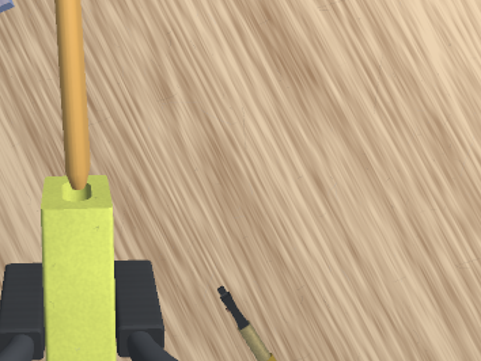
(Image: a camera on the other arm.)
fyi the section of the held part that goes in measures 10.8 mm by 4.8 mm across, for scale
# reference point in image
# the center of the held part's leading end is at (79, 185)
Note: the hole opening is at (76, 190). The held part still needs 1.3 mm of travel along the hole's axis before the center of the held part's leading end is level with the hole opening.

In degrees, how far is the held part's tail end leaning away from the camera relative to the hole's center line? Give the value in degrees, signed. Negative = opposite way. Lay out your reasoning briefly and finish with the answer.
If it were straight, the held part would be seen about 70° from end-on
It's seen about 71° from end-on
Its tail end leans 71 - 70 = 1° away from the camera, so its leading end points towards the camera
Final answer: +1

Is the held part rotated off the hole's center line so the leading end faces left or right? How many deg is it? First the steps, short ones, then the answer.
Leading end at (79, 185)
30 mm back along its center line: (71, 56)
If it were straight, that would be at (76, 56)
The difference has a component of 4.5 px left
At about 4.41 px/mm, that's 4.5 / 4.41 = 1.0 mm
Its tail end leans asin(1.0 / 30) = 2° that way, so its leading end points right
Final answer: right, 2°

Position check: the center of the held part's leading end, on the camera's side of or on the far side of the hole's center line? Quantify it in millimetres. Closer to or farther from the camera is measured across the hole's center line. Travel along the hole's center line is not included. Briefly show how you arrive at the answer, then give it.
Leading end at (79, 185), hole at (76, 190)
Gap along the axis ≈ 1.3 mm
Pushed straight in, it lands at (79, 190)
Its miss has a component of 0.0 px away from the camera
Scale that way ≈ 1.53 px/mm
Offset = 0.0 / 1.53 = 0.0 mm
Final answer: 0.0 mm

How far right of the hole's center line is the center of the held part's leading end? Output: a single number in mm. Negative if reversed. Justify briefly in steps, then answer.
Leading end at (79, 185), hole at (76, 190)
Gap along the axis ≈ 1.3 mm
Pushed straight in, it lands at (79, 190)
Its miss has a component of 3.4 px right
Scale that way ≈ 4.32 px/mm
Offset = 3.4 / 4.32 = 0.8 mm
Final answer: +0.8

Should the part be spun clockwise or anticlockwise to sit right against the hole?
anticlockwise

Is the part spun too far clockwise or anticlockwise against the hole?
clockwise

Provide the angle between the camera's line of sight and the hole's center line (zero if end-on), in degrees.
70°

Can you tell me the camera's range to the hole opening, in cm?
13.4 cm

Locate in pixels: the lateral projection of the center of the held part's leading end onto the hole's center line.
(76, 185)
